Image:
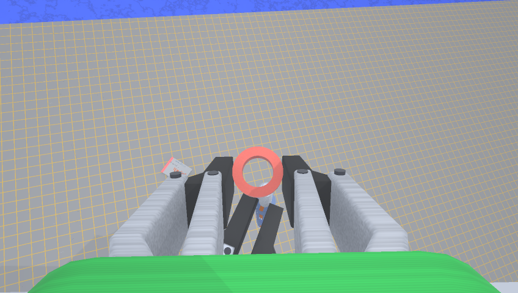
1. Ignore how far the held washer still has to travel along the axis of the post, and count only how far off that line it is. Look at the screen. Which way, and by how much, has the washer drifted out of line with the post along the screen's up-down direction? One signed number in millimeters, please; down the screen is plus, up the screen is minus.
-2.9 mm
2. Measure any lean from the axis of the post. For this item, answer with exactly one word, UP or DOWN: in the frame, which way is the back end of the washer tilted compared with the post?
DOWN
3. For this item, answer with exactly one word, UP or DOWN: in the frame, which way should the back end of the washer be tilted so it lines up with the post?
UP
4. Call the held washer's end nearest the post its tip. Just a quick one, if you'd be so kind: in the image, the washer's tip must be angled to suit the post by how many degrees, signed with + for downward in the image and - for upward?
+8°
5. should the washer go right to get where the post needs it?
yes
